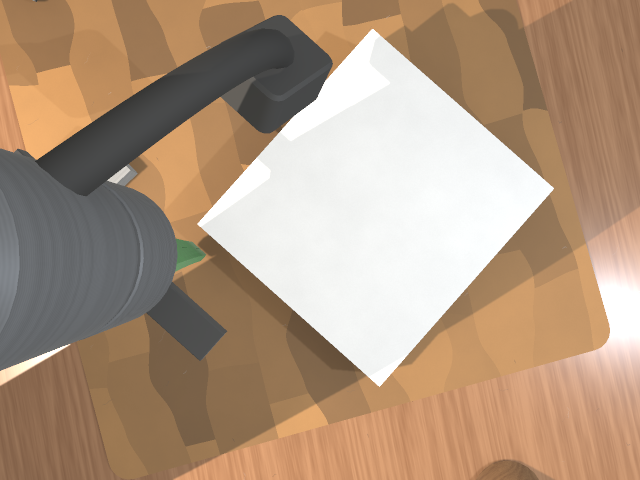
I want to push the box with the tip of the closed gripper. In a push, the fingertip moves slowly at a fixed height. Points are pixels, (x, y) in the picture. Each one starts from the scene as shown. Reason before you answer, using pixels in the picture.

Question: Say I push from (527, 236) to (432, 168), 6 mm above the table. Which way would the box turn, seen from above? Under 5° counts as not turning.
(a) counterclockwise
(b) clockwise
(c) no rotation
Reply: Center of mass: (373, 208)
Looking along the push, its line passes 48 mm right of the center of mass.
Pushing on the right turns it counterclockwise.
Answer: a

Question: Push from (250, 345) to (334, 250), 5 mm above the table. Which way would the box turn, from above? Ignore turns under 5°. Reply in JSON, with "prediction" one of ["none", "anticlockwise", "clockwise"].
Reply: Center of mass: (373, 208)
The line of the push goes through the center of mass.
That leaves almost no lever to turn it.
Answer: {"prediction": "none"}
